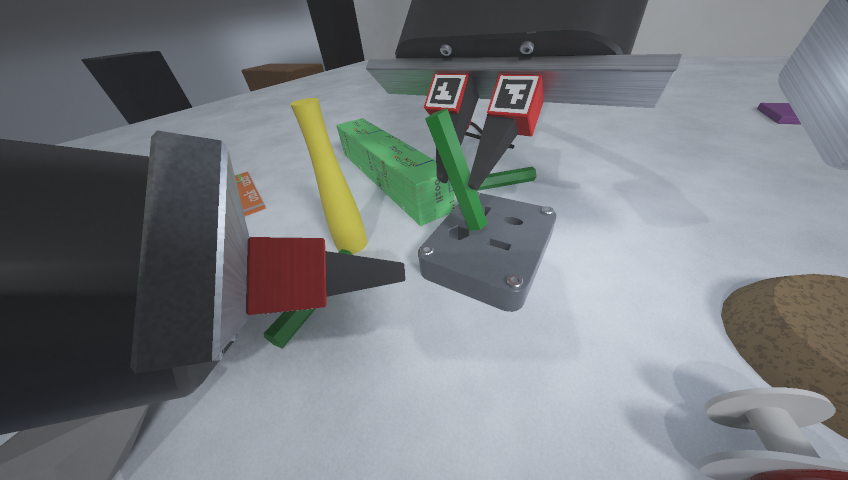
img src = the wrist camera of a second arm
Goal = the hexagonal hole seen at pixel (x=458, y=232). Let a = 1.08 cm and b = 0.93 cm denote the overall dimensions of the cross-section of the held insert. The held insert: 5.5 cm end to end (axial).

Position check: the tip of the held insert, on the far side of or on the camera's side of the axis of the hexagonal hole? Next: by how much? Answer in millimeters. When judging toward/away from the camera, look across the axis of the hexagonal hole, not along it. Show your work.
Tip at [477, 224], hexagonal hole at [458, 232]
Gap along the axis ≈ 8.4 mm
Pushed straight in, it lands at [476, 237]
Its miss has a component of 5.0 px towards the camera
Scale that way ≈ 1.2 px/mm
Offset = 5.0 / 1.2 = 4.2 mm
So: camera's side, 4.2 mm
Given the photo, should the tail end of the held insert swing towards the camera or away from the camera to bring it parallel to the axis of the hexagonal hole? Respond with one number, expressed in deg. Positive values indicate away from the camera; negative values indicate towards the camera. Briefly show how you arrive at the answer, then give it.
If it were straight, the held insert would be seen about 53° from end-on
It's seen about 60° from end-on
Its tail end leans 60 - 53 = 7° away from the camera, so its tip points towards the camera
So: -7
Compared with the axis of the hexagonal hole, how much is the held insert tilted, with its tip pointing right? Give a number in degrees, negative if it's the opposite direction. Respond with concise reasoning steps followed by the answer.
Tip at [477, 224]
50 mm back along its center line: [440, 126]
If it were straight, that would be at [482, 120]
The difference has a component of 42.0 px left
At about 2.54 px/mm, that's 42.0 / 2.54 = 16.5 mm
Its tail end leans asin(16.5 / 50) = 19° that way, so its tip points right
So: 19
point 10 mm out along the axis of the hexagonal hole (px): [458, 217]
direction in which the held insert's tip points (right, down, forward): [0.40, 0.78, 0.48]
